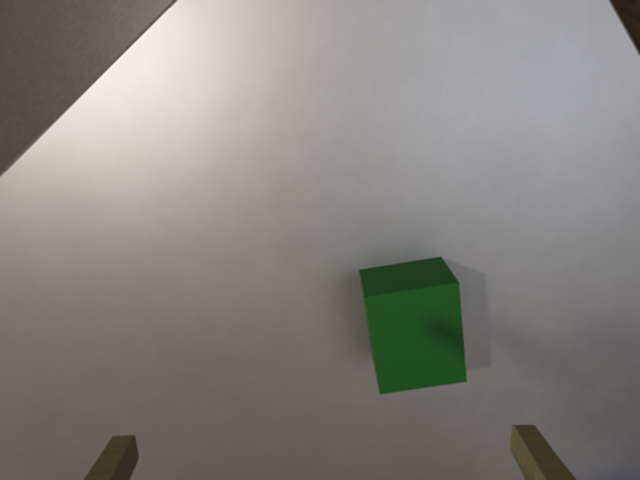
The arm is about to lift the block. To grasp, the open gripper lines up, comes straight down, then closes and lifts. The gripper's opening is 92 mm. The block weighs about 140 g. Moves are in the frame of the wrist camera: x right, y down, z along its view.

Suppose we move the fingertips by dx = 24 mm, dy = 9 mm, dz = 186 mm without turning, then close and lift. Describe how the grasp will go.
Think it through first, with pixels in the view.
Open fingertips: (287, 332) and (431, 328)
Their height above the table: 24 mm
Way in: a finger hits the block at (444, 337).
Answer: A finger hits the block on the way in.
